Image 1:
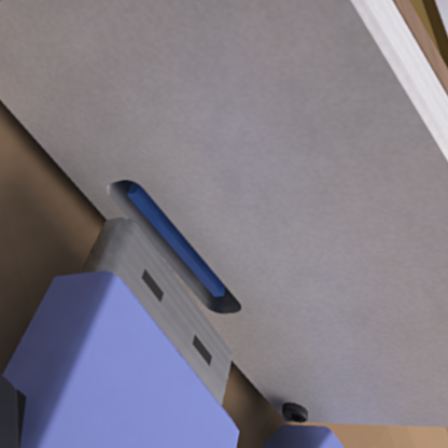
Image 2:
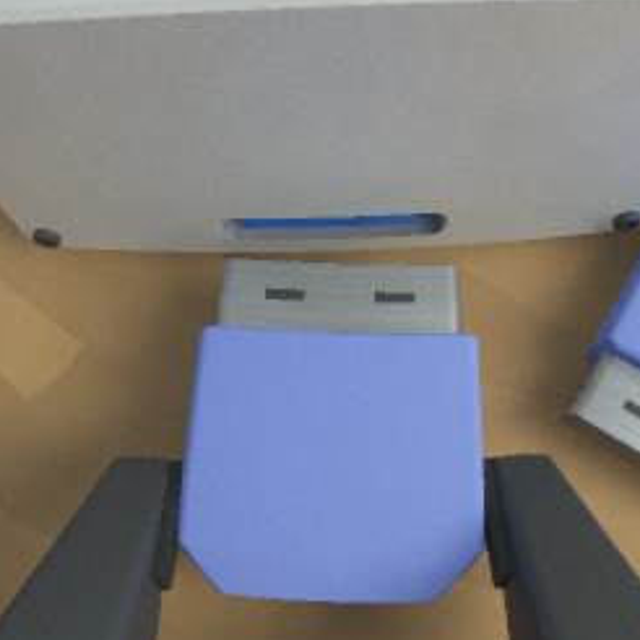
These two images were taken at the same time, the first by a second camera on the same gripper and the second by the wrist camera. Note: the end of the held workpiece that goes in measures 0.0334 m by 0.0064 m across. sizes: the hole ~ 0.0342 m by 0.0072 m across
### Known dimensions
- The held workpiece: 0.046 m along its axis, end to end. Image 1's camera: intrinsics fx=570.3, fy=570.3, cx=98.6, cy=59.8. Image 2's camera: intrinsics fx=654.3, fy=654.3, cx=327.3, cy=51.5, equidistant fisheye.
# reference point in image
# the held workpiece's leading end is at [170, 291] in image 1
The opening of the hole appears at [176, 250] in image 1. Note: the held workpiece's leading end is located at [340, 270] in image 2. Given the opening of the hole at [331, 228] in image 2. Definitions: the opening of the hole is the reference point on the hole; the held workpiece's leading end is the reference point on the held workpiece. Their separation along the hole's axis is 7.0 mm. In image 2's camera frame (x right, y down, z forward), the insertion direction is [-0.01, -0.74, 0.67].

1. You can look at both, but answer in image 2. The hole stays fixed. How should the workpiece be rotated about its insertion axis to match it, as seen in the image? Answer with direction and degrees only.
counterclockwise 3 degrees

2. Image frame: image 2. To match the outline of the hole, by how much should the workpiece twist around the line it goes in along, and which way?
Anticlockwise, 3°.

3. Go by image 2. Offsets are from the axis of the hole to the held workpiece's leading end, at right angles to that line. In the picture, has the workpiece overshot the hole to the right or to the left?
It has overshot to the right.

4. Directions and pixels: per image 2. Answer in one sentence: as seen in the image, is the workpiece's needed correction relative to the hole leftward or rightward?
Its needed correction is leftward.

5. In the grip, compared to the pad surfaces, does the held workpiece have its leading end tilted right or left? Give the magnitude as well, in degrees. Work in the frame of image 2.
Right, 3°

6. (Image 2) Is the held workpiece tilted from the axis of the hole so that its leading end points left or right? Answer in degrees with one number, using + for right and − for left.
3

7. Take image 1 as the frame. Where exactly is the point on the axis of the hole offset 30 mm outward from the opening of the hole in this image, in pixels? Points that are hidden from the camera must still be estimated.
[118, 438]

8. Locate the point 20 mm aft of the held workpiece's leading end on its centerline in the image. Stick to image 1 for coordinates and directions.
[128, 415]

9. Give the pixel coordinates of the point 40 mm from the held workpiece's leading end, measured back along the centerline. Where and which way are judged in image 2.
[329, 556]

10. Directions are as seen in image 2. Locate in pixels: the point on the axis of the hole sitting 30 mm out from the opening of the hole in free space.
[333, 430]

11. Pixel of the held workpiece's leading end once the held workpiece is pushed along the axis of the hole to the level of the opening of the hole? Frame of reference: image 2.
[340, 227]

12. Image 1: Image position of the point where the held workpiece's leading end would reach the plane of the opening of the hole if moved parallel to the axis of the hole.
[181, 255]
